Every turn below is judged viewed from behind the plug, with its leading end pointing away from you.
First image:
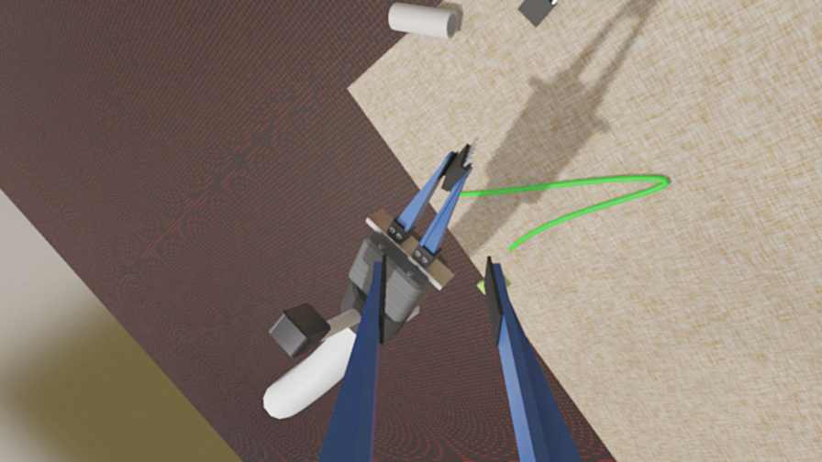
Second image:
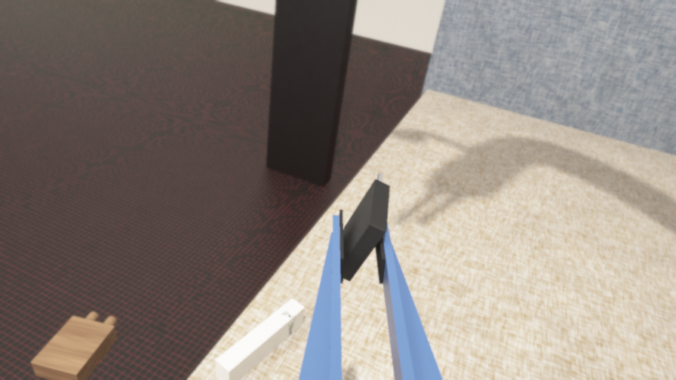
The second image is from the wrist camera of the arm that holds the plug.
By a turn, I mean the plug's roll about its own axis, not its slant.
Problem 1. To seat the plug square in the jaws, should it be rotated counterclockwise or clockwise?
counterclockwise
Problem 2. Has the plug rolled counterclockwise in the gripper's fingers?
no
